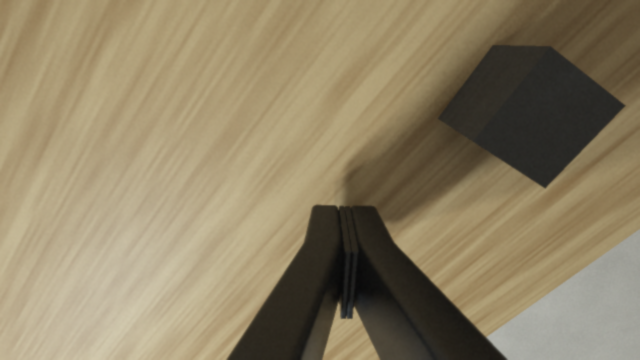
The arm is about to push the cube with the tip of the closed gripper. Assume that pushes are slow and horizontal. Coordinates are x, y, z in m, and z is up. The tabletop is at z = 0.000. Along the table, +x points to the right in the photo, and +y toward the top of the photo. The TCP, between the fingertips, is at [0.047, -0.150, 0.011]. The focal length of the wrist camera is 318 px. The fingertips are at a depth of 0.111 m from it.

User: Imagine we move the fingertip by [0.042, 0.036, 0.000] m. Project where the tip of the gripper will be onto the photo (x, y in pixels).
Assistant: [482, 133]

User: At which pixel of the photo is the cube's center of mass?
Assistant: [517, 113]

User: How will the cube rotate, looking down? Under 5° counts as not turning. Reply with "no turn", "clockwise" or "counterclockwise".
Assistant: no turn
